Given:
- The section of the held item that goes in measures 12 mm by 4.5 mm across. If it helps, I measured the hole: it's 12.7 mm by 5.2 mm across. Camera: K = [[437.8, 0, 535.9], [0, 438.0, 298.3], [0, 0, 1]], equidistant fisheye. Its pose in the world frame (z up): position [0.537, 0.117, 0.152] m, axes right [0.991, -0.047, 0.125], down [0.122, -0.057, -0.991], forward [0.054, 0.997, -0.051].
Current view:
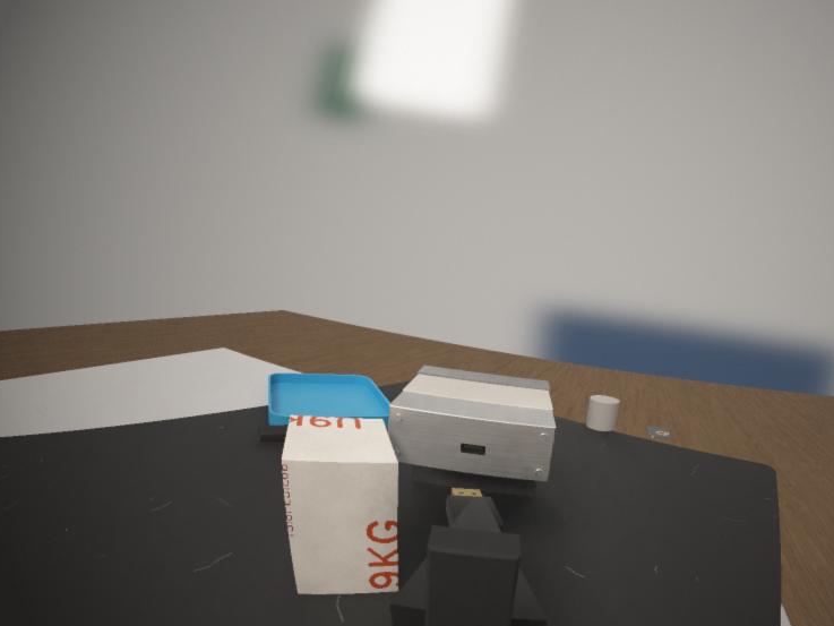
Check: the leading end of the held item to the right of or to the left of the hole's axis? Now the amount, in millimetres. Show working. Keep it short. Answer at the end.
Tip at (465, 493), hole at (472, 449)
Gap along the axis ≈ 39.0 mm
Pushed straight in, it lands at (474, 457)
Its miss has a component of 3.3 px to the right
Scale that way ≈ 1.98 px/mm
Offset = 3.3 / 1.98 = 1.7 mm
Answer: Right, 1.7 mm

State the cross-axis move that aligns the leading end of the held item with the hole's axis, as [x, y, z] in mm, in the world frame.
[-1.1, 0.0, 4.5]

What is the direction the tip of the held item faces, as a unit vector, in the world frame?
[-0.20, 0.97, -0.15]

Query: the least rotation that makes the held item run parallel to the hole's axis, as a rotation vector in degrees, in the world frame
[9, 0, -12]

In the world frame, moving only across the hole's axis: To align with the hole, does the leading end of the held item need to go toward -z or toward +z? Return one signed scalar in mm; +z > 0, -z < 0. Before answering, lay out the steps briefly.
Move to the right ≈ -1.7 mm, along [0.99, -0.01, -0.14]
Move further from the camera ≈ -4.3 mm, along [-0.14, 0.00, -0.99]
z: -1.7 × -0.14 + -4.3 × -0.99 = 4.5 mm
Answer: 4.5

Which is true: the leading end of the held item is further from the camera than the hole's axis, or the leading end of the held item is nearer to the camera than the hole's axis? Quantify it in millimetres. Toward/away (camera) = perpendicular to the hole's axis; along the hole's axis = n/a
Further, 4.3 mm

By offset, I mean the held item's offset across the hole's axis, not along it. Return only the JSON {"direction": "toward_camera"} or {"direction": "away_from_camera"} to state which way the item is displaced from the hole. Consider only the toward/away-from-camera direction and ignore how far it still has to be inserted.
{"direction": "away_from_camera"}

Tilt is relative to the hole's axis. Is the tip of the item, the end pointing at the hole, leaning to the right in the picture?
No

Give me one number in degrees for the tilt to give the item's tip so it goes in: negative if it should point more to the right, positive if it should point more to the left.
-11°

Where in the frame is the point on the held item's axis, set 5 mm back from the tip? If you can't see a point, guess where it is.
(466, 497)

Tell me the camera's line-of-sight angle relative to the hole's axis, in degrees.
24°

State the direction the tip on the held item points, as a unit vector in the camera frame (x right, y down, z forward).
[-0.26, 0.07, 0.96]

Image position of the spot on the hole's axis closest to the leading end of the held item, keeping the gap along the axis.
(463, 484)
